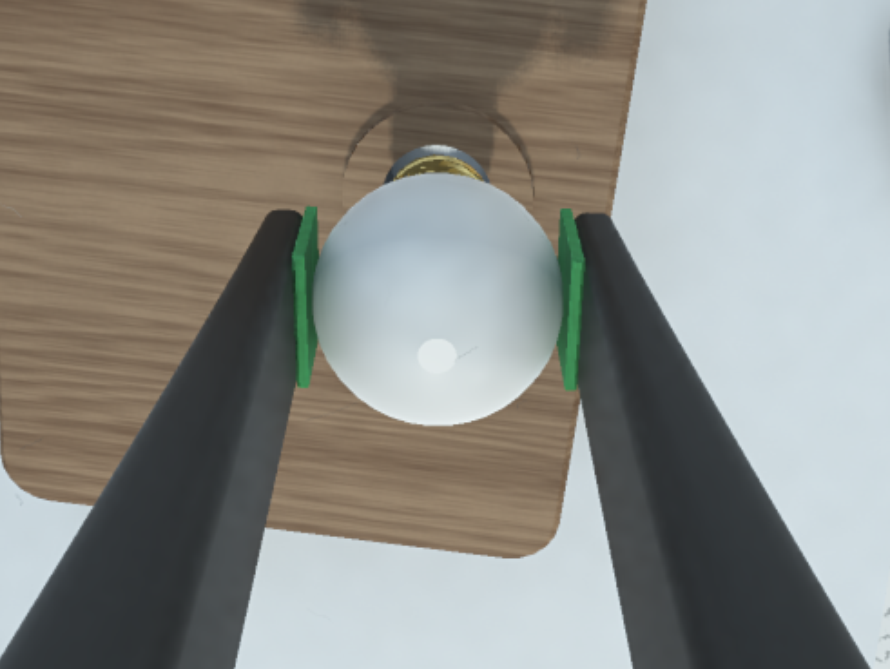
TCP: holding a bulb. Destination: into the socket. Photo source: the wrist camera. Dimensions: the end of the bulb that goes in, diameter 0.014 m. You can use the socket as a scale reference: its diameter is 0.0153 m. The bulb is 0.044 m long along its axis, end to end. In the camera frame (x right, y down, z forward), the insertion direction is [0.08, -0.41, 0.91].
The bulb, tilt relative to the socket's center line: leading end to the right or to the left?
left
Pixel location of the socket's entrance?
[437, 199]
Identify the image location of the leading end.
[438, 203]
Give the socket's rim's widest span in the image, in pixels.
111 px
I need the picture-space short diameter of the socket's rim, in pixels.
104 px
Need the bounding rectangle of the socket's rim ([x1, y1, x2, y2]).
[381, 145, 492, 250]
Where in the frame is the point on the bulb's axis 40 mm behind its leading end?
[437, 336]
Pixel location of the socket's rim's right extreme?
[491, 210]
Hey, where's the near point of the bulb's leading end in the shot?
[448, 155]
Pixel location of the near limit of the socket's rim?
[447, 146]
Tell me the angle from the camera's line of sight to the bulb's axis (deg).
20.2°
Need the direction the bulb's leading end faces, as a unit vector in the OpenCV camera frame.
[0.01, -0.42, 0.91]
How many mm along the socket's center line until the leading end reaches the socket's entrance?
6.0 mm
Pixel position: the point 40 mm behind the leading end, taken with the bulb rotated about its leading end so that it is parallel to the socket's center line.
[412, 333]
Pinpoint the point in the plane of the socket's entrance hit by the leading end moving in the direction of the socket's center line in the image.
[441, 188]
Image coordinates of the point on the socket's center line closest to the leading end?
[434, 214]
